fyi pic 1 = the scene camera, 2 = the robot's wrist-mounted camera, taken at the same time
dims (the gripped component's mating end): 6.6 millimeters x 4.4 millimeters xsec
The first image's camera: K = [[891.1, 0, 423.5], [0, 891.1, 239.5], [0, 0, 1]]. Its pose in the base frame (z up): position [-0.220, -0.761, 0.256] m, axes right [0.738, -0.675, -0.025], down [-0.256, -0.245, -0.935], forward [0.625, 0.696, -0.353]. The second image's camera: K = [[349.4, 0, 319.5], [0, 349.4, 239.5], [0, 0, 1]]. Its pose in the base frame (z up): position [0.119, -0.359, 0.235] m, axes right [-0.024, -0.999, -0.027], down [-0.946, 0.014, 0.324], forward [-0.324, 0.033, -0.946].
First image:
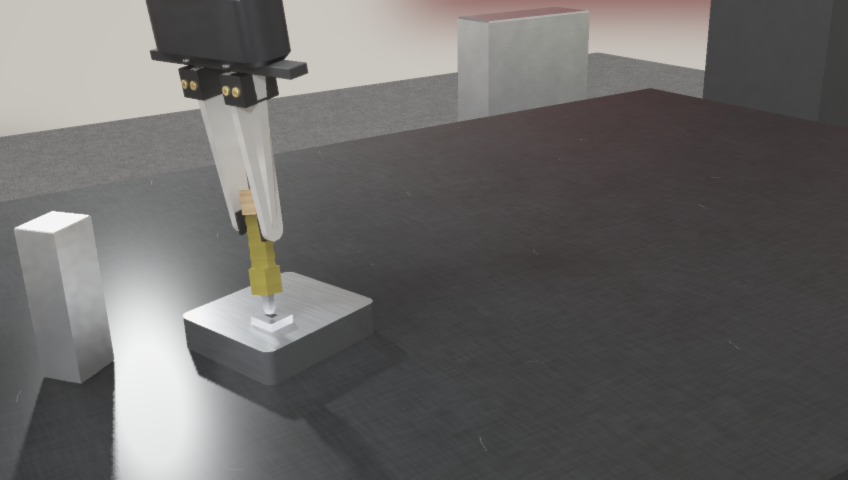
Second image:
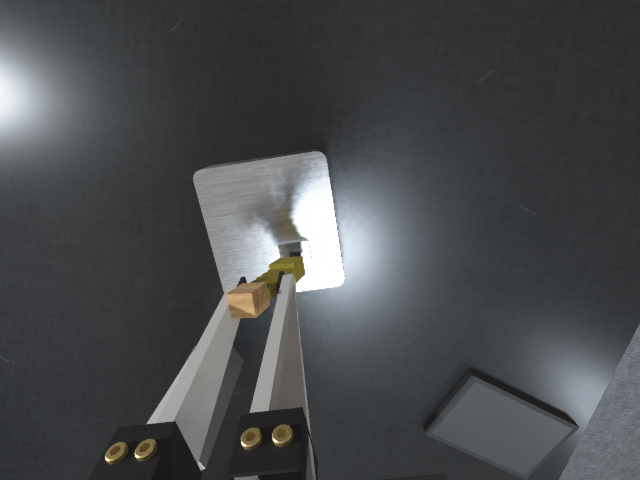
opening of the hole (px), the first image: x=271, y=315
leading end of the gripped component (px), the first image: x=270, y=313
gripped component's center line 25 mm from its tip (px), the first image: x=264, y=272
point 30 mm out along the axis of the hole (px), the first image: x=266, y=269
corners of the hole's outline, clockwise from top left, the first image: x=264, y=315, x=270, y=312, x=278, y=315, x=271, y=318
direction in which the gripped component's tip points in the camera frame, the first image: [0.11, 0.99, 0.09]
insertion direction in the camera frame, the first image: [0.03, 0.94, 0.35]
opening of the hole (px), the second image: x=295, y=255
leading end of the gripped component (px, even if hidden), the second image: x=299, y=260
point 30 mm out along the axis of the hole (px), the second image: x=290, y=275
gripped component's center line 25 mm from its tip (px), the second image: x=284, y=272
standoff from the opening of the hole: 2.7 mm
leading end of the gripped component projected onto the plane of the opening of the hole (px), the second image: x=299, y=259
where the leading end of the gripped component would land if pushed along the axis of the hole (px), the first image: x=270, y=317
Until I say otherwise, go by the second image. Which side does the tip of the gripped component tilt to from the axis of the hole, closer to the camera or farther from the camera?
farther
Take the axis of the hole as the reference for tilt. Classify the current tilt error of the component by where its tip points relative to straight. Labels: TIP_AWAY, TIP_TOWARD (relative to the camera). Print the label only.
TIP_AWAY
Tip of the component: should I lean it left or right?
Left.
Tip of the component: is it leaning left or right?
Right.
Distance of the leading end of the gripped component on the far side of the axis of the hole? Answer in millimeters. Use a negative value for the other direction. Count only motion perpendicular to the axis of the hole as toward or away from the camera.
1.6
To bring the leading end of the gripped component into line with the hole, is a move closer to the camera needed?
yes
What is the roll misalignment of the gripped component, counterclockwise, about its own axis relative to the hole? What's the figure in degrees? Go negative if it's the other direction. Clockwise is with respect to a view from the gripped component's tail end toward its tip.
0
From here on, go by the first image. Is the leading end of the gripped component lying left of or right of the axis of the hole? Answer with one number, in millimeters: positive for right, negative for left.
-0.6
